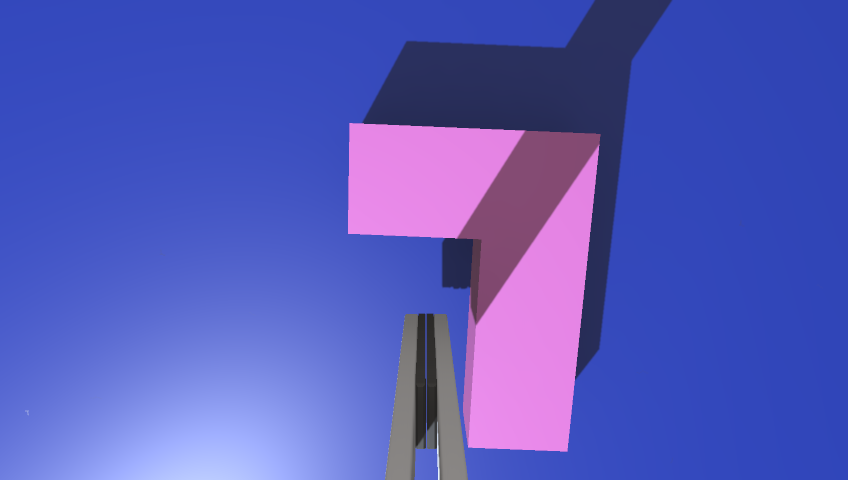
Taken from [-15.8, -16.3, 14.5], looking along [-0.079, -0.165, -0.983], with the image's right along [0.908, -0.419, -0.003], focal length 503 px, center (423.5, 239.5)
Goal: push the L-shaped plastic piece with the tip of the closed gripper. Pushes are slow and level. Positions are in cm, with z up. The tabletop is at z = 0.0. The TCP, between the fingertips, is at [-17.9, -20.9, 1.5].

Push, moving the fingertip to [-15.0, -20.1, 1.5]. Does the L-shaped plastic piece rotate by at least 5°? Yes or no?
Yes
